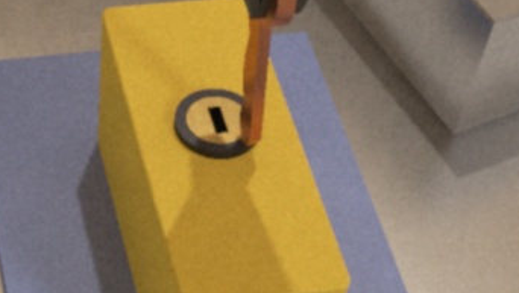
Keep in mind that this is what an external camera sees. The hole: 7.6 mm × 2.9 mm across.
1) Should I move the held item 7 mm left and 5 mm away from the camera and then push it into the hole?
Not yet. Swing the held item's upper end 4 degrees right and 9 degrees towards the camera, pivoting on its tip. Twist it 3 degrees clockwise, as seen from its upper end. Then make that move, and slide it straight in.
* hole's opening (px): [217, 119]
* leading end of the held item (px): [248, 141]
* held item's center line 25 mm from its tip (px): [257, 36]
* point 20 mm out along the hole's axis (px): [228, 47]
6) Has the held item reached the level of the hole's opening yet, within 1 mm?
yes
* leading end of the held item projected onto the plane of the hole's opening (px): [248, 142]
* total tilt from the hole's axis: 10 degrees
